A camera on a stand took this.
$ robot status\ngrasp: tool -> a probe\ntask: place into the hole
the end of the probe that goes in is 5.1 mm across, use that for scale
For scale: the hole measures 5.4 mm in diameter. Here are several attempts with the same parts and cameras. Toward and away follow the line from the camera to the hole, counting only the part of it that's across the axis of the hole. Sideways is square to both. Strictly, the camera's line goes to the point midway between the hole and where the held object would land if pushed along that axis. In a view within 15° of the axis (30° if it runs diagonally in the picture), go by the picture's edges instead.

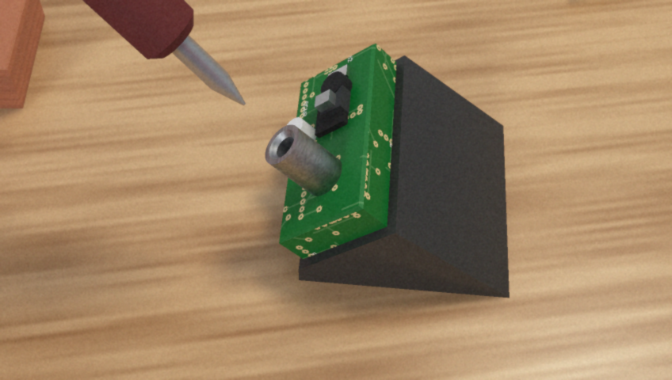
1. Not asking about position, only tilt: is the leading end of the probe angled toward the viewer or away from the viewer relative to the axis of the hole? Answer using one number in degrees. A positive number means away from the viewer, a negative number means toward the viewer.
-9
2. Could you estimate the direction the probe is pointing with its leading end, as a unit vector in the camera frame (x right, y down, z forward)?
[0.66, 0.61, 0.44]

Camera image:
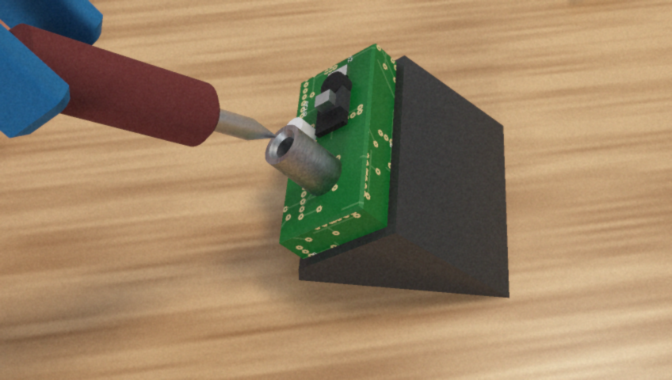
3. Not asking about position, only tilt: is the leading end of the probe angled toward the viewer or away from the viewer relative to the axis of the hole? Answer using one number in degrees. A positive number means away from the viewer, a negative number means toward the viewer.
11
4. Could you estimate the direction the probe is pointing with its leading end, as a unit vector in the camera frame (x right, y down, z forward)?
[0.70, 0.17, 0.70]

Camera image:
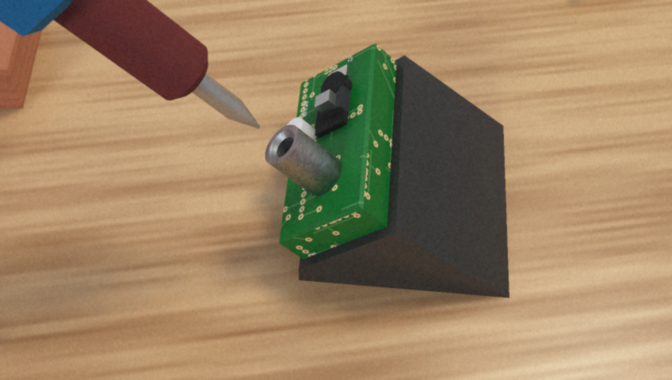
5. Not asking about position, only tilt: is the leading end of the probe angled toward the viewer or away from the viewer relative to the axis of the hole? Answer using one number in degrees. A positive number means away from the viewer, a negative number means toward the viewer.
0
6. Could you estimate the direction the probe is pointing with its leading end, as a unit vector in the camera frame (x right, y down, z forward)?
[0.66, 0.48, 0.58]

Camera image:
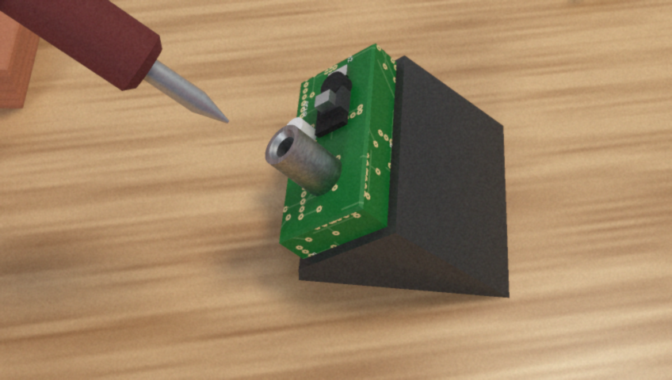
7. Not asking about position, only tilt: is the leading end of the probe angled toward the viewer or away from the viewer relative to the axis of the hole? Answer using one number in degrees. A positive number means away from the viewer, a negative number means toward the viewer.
-18
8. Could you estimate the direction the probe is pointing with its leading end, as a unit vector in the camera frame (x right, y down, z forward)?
[0.79, 0.53, 0.29]

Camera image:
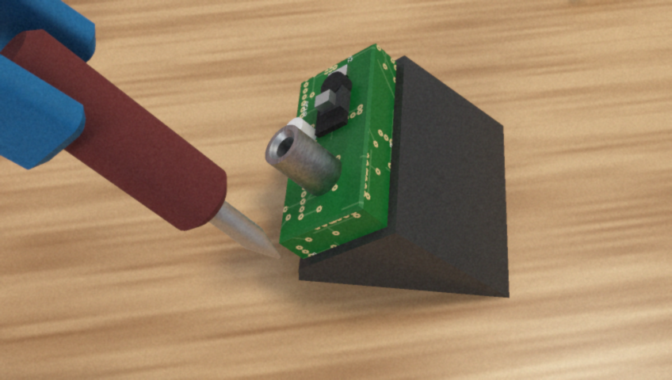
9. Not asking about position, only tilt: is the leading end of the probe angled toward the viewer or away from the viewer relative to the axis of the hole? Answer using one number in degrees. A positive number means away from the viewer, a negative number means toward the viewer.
-2
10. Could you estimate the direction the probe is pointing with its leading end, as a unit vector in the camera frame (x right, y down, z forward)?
[0.64, 0.54, 0.55]

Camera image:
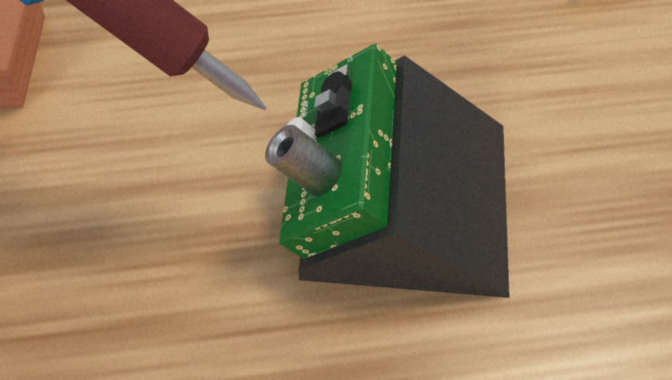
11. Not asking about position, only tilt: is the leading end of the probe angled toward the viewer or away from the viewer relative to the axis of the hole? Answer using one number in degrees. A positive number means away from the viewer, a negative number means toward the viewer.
-15
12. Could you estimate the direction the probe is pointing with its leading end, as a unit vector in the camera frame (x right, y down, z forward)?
[0.76, 0.55, 0.35]

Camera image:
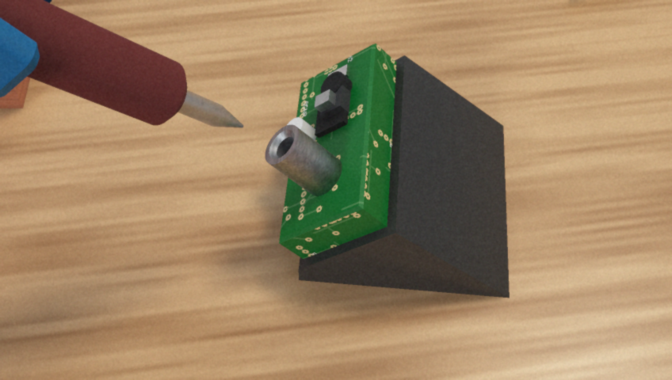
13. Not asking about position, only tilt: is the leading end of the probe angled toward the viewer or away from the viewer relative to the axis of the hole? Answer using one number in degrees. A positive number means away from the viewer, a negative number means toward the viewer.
10
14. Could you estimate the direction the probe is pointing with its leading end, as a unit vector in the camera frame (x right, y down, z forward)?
[0.67, 0.26, 0.70]
